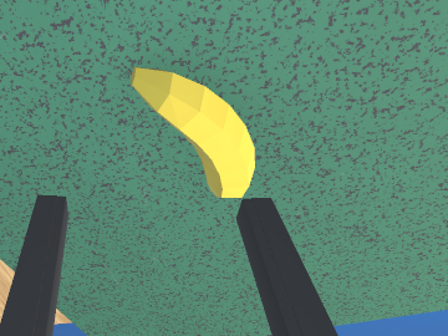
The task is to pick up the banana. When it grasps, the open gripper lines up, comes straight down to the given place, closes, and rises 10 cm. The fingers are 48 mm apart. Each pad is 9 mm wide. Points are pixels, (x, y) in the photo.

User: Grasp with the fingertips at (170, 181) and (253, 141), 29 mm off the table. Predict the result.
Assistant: The fingers miss it, and close on air.
